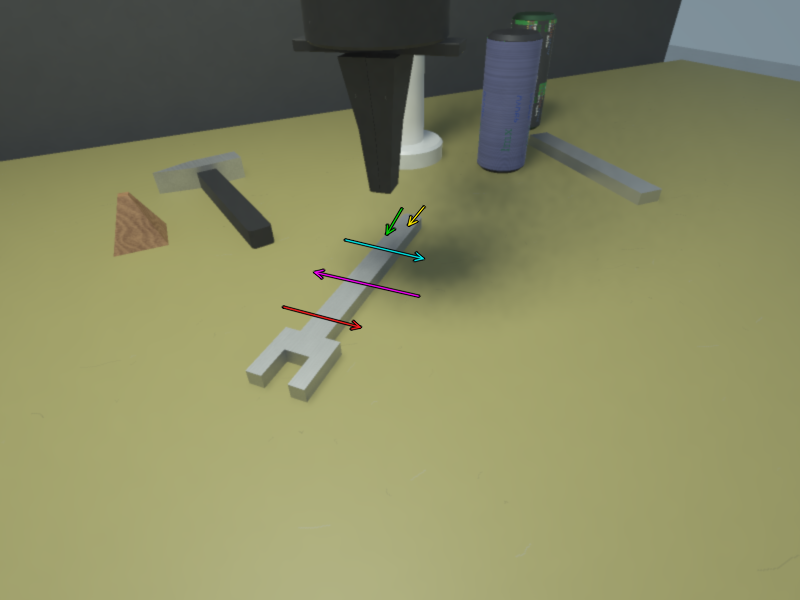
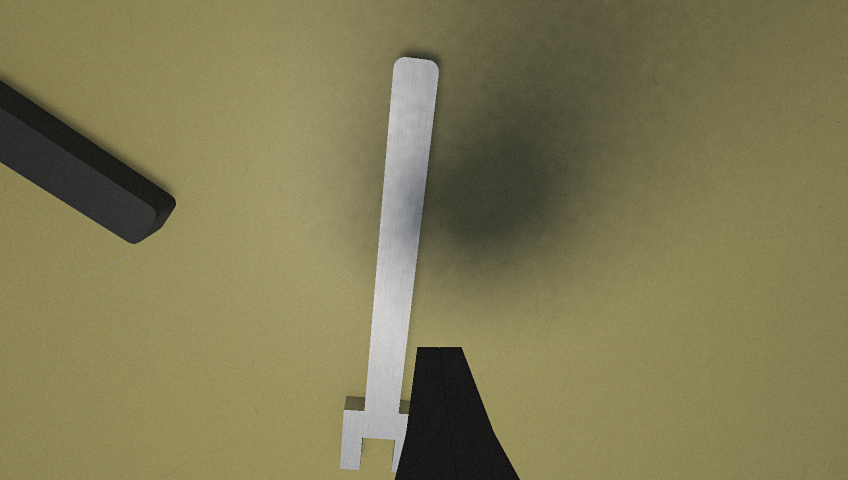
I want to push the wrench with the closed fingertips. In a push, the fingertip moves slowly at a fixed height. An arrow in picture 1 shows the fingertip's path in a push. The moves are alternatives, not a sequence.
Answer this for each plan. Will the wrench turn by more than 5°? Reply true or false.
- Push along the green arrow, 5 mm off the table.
false
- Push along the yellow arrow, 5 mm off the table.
false
